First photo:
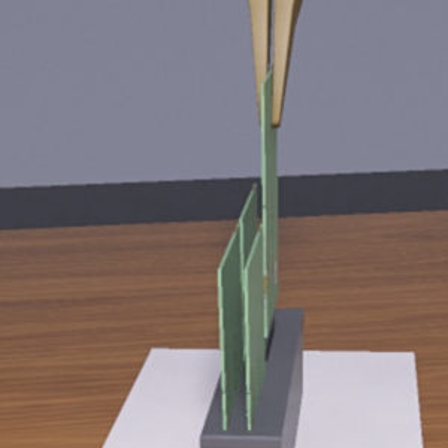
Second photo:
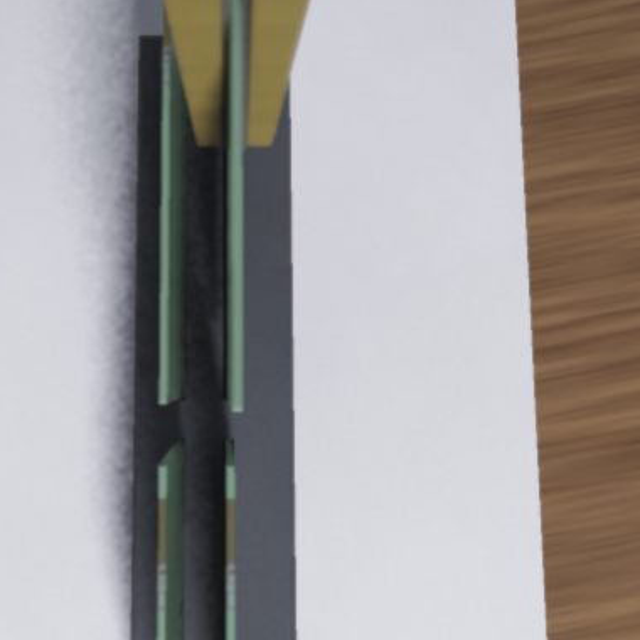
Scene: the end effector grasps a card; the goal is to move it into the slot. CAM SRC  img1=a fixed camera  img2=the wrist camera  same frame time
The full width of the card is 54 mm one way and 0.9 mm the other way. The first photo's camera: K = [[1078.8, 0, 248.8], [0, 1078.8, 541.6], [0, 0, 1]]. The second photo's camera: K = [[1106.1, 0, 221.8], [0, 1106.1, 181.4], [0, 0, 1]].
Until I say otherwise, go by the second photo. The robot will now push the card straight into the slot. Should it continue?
Yes. It's lined up and straight, so guide it straight in.
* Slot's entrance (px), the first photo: (271, 335)
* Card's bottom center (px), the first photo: (271, 314)
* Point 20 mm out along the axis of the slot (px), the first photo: (270, 285)
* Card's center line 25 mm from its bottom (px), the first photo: (271, 249)
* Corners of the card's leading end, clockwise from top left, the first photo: (275, 293), (277, 293), (267, 337), (264, 336)
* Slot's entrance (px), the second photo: (228, 231)
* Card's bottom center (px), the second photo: (230, 224)
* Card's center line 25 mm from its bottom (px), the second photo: (231, 198)
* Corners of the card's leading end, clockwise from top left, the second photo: (227, 69), (232, 69), (233, 389), (227, 389)
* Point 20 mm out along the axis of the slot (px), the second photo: (229, 213)
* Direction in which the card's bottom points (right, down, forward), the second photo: [0.00, 0.18, 0.98]
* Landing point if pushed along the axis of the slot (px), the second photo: (229, 232)
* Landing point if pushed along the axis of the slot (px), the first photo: (272, 335)
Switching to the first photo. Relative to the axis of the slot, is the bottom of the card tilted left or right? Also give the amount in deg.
0°
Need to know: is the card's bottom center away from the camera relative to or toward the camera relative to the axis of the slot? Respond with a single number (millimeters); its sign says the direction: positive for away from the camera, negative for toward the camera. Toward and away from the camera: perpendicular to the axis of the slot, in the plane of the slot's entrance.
-0.1
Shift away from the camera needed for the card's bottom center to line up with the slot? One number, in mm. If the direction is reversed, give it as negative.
0.1
